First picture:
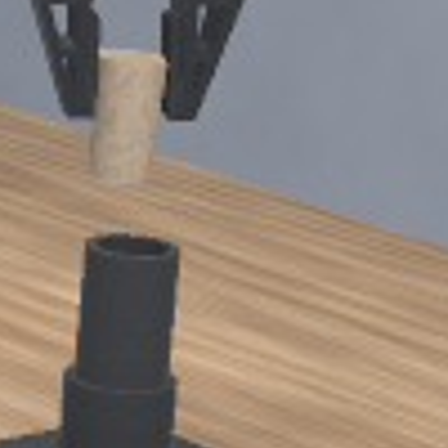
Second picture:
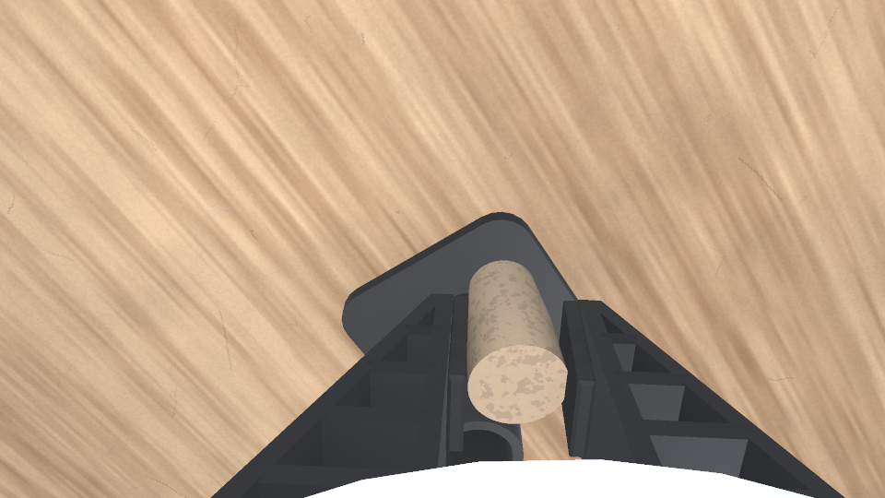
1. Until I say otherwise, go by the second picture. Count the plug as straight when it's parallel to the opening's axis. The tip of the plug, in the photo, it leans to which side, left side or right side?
left
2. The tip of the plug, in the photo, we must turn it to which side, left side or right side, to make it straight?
right
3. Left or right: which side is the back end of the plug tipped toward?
Right
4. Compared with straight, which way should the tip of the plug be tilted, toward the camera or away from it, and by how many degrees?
Away from the camera, 2°
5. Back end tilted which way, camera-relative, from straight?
Away from the camera.
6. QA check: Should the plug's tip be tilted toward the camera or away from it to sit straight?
The tip should be tilted 2° away from the camera.
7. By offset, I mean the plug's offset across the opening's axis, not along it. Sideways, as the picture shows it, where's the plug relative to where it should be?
Too far right
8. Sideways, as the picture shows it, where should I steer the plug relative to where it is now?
Further left
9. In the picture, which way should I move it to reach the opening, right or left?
left
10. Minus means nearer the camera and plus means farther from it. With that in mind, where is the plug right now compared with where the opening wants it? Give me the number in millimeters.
-44 mm
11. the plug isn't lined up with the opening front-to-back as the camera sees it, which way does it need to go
back, away from the camera
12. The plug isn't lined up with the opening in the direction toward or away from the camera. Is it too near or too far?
Too near
